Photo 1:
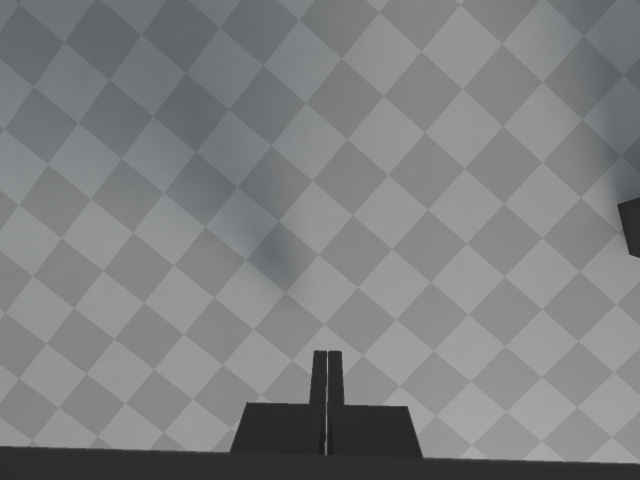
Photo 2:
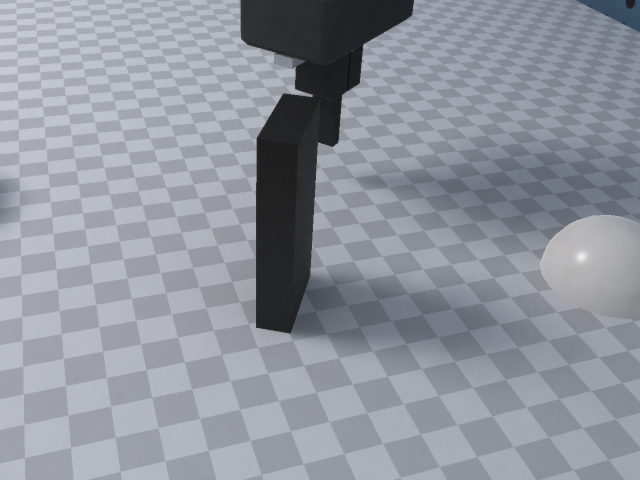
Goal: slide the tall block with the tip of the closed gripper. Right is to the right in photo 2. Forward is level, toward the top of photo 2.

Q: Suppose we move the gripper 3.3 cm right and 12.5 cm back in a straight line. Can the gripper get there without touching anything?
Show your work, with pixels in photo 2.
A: Path of the gripper's tip: (324, 141) to (399, 275)
Height above the table: 2.6 cm to 2.6 cm
After 5.2 cm, the body of the gripper hits the tall block at (320, 98).
Answer: No.
